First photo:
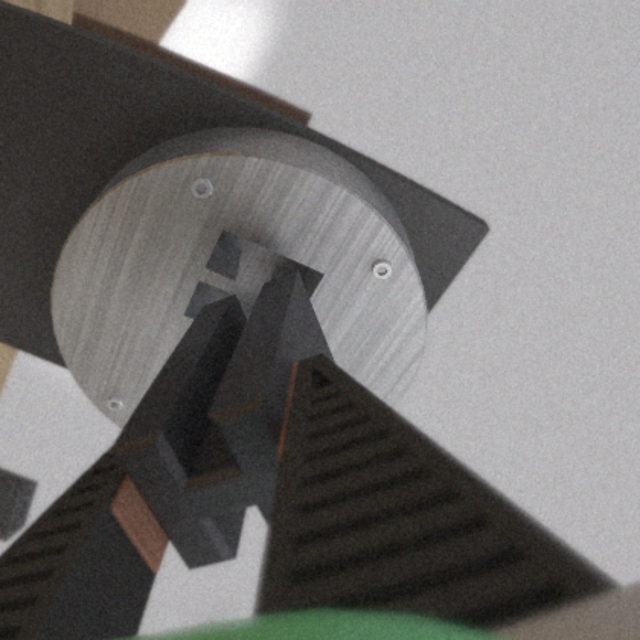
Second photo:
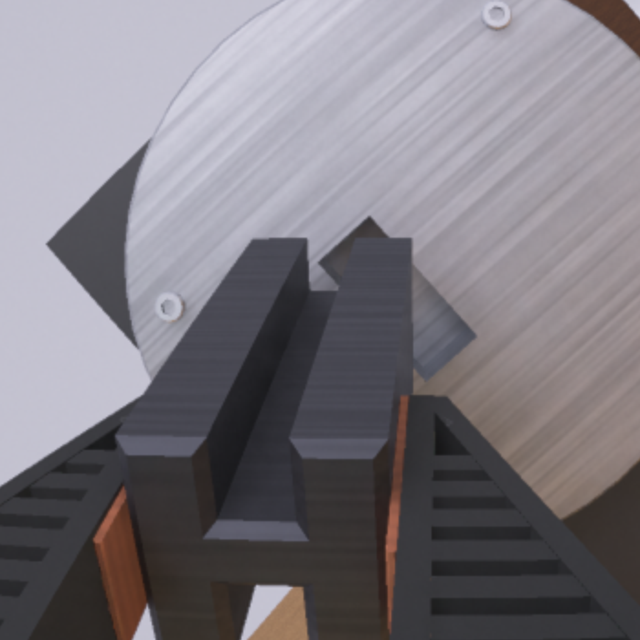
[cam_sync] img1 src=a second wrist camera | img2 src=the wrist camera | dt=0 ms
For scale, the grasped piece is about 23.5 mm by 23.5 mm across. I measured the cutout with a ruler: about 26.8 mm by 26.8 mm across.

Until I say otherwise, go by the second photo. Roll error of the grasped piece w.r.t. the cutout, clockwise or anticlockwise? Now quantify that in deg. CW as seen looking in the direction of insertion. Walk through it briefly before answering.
Across its tip, its midline runs from (266, 310) to (404, 310)
Matched to the cutout, that would run from (286, 353) to (386, 266)
So it's rolled about 41° clockwise
=> Clockwise, 41°

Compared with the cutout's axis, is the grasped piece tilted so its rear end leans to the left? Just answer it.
Yes

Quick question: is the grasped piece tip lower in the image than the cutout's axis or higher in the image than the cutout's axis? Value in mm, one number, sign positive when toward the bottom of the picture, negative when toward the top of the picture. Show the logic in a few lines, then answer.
Tip at (335, 310), cutout at (363, 330)
Gap along the axis ≈ 12.3 mm
Pushed straight in, it lands at (339, 303)
Its miss has a component of 26.9 px toward the top of the picture
Scale that way ≈ 6.06 px/mm
Offset = 26.9 / 6.06 = 4.4 mm
=> -4.4

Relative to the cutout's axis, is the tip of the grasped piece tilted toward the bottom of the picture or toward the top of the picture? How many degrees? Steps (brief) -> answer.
Tip at (335, 310)
50 mm back along its center line: (282, 478)
If it were straight, that would be at (303, 357)
The difference has a component of 124.9 px toward the bottom of the picture
At about 9.88 px/mm, that's 124.9 / 9.88 = 12.6 mm
Its rear end leans asin(12.6 / 50) = 15° that way, so its tip points toward the top of the picture
=> Up, 15°
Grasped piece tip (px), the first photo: (270, 332)
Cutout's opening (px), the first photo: (251, 295)
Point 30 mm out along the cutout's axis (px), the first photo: (239, 371)
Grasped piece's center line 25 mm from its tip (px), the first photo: (256, 377)
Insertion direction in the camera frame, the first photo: [-0.05, -0.62, 0.79]
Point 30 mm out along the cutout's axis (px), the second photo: (356, 355)
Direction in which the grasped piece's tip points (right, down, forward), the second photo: [-0.02, -0.39, 0.92]
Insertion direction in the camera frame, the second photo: [-0.08, -0.15, 0.99]
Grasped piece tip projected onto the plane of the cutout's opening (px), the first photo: (273, 304)
